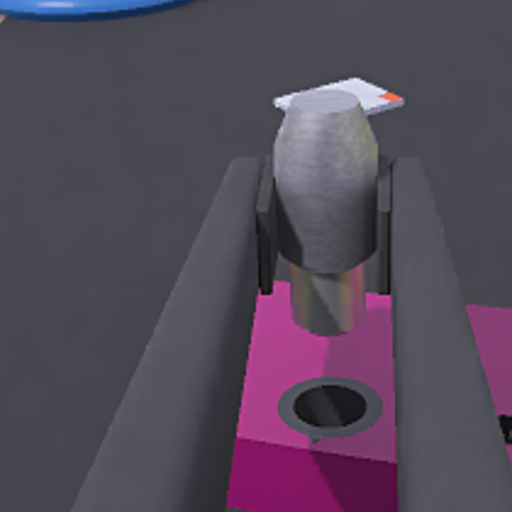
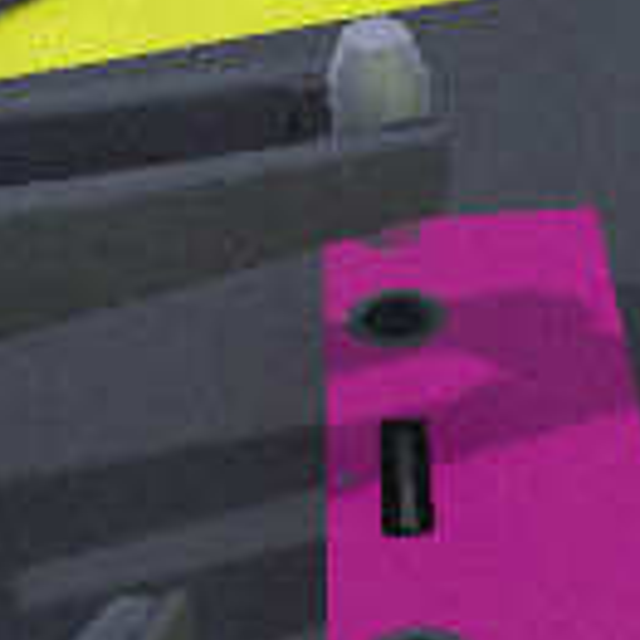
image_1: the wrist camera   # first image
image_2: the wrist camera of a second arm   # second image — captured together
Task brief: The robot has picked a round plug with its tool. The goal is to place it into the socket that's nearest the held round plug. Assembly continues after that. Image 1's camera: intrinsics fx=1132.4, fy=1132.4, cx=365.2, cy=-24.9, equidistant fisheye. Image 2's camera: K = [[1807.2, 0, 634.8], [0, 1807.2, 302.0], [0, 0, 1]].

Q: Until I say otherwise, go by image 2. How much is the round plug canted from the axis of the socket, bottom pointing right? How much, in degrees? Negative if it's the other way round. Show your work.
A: Bottom at [391, 237]
30 mm back along its center line: [377, 75]
If it were straight, that would be at [377, 75]
The difference has a component of 0.6 px right
At about 6.6 px/mm, that's 0.6 / 6.6 = 0.1 mm
Its upper end leans asin(0.1 / 30) = 0° that way
So: 0

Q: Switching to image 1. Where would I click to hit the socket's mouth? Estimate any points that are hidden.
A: [330, 406]

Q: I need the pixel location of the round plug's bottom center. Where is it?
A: [328, 323]

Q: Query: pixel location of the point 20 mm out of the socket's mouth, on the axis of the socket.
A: [328, 303]

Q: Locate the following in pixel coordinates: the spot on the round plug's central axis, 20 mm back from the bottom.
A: [326, 209]

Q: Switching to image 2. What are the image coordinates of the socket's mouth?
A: [396, 317]

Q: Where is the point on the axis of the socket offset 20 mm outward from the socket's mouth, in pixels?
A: [388, 218]

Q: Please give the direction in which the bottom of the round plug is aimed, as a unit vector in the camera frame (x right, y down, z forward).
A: [-0.01, 0.80, 0.59]

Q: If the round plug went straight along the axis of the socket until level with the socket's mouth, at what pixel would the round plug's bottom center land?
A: [397, 317]

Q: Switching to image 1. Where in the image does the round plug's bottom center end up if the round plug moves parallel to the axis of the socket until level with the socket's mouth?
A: [330, 405]
